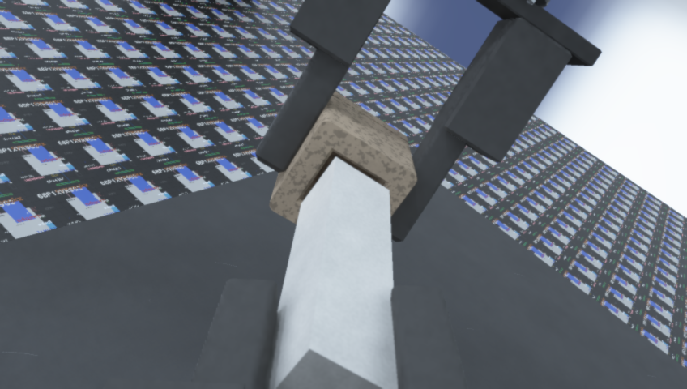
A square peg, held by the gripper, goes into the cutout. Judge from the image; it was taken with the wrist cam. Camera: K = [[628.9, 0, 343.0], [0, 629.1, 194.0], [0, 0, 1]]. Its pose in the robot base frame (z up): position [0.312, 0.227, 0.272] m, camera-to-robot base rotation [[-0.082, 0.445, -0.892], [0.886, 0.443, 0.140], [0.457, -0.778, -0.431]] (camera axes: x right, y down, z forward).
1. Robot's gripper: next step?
Swing the square peg's rear end 4 degrees towards the camera, pivoting on its tip. Shift the square peg 1 mm left and 2 mm away from the camera. Then slide it straight in.

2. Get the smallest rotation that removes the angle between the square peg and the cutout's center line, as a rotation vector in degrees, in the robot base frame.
[0, -4, 0]

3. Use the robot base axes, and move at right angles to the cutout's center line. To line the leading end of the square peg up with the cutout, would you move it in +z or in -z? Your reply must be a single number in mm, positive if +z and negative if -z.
-2

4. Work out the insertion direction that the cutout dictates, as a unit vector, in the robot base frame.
[-1.00, -0.03, -0.08]

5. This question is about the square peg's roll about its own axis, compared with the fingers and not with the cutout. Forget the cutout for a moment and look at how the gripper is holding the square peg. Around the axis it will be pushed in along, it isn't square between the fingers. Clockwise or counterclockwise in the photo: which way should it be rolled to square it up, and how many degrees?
counterclockwise, 31 degrees

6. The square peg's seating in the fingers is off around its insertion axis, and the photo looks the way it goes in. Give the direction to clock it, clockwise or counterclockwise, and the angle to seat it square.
counterclockwise, 31°
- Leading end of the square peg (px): (344, 197)
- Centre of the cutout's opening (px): (342, 192)
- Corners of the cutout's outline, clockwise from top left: (332, 151), (385, 184), (351, 230), (299, 200)
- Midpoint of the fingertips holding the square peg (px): (333, 299)
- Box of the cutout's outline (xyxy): [299, 151, 385, 230]
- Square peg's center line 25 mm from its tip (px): (340, 241)
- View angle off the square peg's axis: 28 degrees
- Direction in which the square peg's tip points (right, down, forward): [0.05, -0.46, 0.89]
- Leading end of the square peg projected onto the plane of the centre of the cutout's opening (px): (345, 187)
